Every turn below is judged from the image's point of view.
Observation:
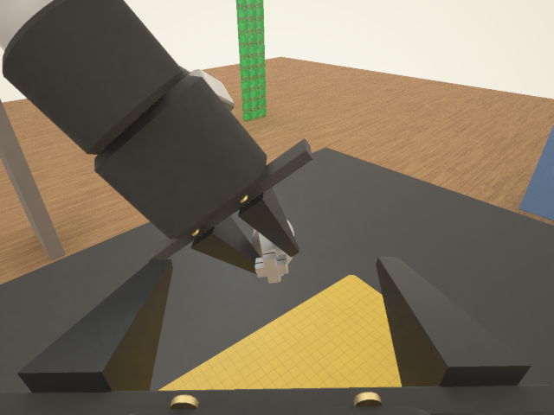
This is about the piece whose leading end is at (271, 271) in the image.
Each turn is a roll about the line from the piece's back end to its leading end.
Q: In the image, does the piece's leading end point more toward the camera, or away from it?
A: Toward
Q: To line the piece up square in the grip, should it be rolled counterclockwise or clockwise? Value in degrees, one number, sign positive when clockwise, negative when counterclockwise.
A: -26
